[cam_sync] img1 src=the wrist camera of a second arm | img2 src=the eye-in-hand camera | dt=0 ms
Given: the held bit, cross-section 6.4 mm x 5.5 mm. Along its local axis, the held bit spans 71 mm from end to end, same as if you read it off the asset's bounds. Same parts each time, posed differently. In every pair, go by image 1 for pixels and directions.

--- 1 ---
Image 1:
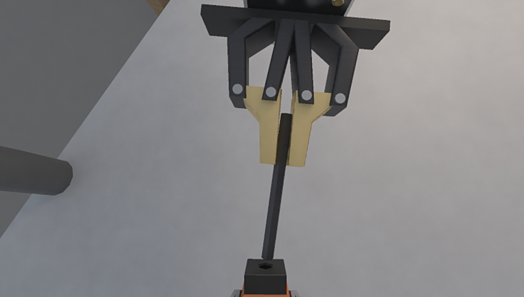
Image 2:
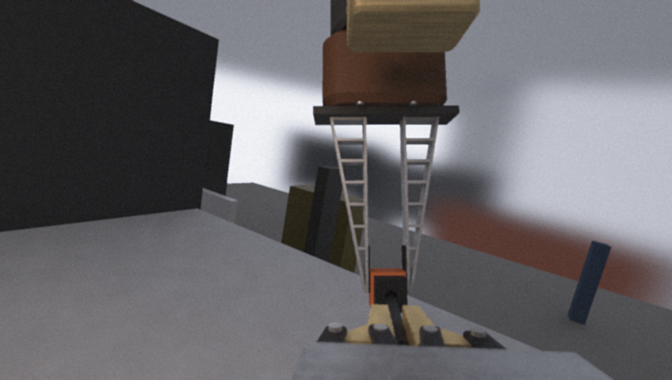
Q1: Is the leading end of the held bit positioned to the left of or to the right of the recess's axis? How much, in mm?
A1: Right, 0.9 mm
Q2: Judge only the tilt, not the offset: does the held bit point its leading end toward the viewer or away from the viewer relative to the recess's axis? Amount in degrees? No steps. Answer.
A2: Away, 4.5°
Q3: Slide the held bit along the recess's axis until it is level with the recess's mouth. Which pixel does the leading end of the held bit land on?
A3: (267, 264)

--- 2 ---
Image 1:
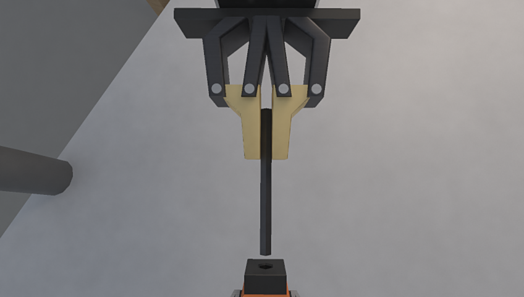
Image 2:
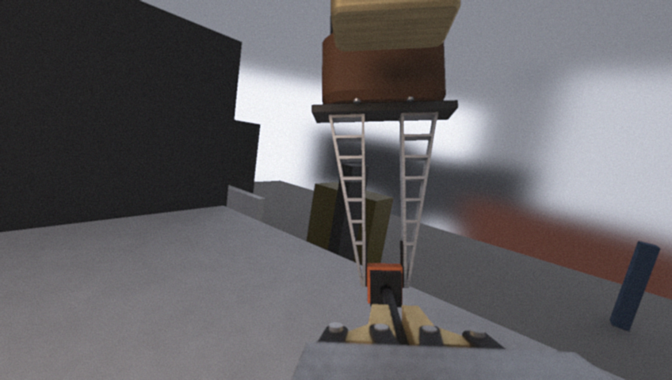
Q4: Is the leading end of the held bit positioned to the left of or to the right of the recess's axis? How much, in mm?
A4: 0.0 mm
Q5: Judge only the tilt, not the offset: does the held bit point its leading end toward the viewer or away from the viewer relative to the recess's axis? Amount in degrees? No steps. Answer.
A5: 0.0°
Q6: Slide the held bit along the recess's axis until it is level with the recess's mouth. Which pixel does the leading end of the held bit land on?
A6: (265, 265)

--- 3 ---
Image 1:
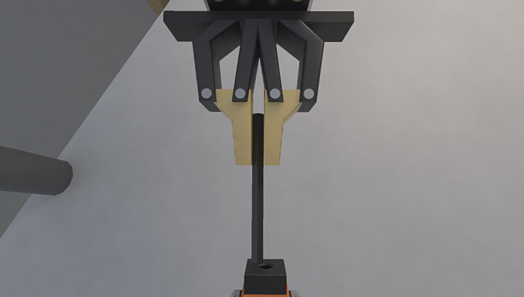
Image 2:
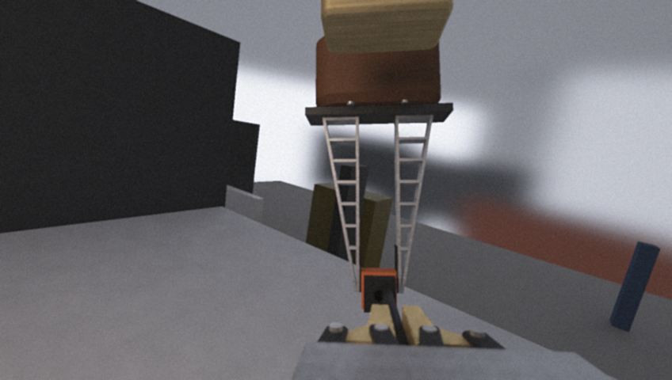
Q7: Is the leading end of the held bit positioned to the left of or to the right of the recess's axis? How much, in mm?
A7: Left, 4.0 mm
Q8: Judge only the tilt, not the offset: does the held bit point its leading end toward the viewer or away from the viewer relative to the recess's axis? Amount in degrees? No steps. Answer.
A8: 0.0°
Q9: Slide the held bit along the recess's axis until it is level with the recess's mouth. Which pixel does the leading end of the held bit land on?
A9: (257, 268)

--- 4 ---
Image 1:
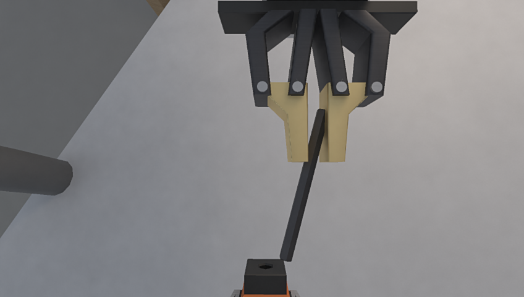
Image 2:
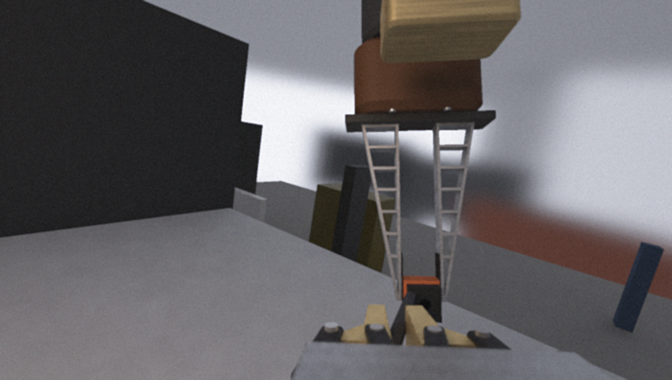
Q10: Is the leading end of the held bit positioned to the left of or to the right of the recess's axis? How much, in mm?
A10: Right, 9.3 mm
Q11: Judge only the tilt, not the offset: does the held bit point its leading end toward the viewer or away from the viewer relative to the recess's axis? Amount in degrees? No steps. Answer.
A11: Away, 0.5°
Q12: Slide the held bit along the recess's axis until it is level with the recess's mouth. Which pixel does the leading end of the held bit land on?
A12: (285, 271)
